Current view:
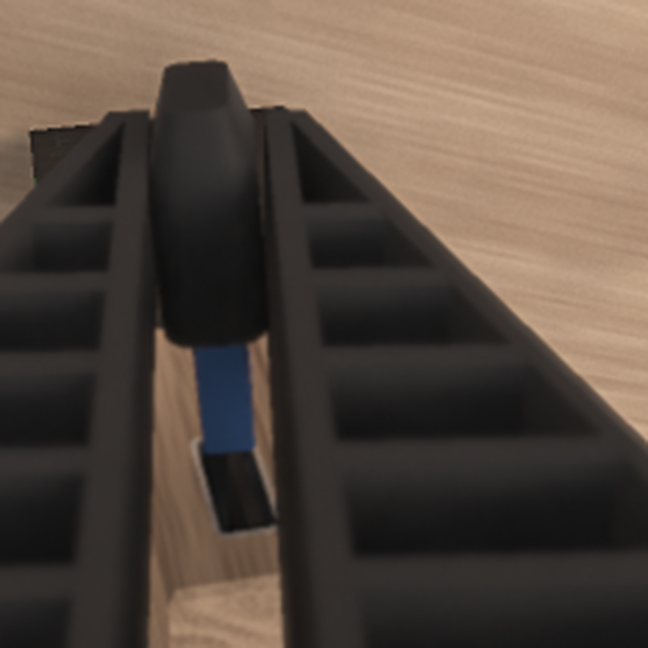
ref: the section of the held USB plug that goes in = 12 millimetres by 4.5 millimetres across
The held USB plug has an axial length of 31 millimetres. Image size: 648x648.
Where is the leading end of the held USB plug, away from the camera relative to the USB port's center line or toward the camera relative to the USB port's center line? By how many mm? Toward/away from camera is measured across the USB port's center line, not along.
2.4 mm away
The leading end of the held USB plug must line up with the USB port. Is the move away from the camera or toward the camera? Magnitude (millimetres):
2.4 mm toward
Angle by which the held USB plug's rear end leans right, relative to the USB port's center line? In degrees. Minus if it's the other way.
-4.4
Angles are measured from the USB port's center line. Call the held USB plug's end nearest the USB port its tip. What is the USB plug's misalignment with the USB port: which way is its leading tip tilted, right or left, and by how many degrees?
Right, 4.4 degrees
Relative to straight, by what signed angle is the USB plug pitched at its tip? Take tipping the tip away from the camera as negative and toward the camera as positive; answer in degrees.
+5.8°
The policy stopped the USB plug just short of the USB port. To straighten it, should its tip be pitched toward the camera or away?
Its tip should be pitched away from the camera.
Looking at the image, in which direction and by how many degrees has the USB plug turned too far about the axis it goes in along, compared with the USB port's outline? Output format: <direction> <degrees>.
clockwise 10.4
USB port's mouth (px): (235, 482)
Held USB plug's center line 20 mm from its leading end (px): (208, 214)
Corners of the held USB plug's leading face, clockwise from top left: (203, 380), (252, 376), (256, 451), (203, 456)
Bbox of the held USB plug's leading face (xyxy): [203, 376, 256, 456]
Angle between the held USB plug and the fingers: 95.8°
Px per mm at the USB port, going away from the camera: 7.5
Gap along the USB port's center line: 6.0 mm
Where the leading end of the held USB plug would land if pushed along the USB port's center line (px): (229, 465)
